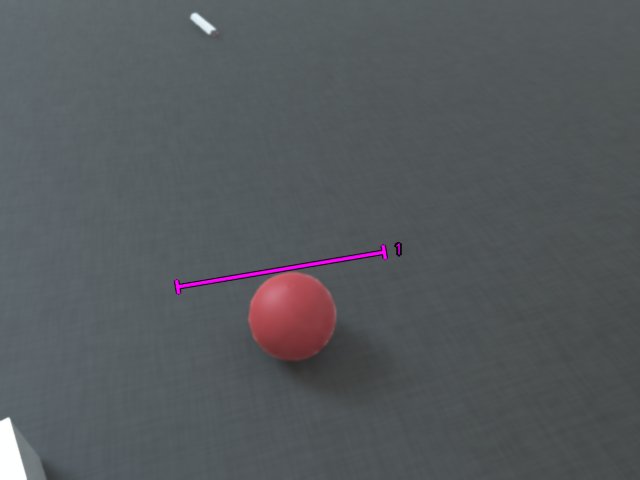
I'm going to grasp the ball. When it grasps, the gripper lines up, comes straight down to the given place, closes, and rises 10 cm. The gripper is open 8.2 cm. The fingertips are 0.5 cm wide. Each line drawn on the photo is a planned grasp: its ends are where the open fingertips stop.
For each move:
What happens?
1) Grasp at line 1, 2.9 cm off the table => The fingers miss it, and close on air.
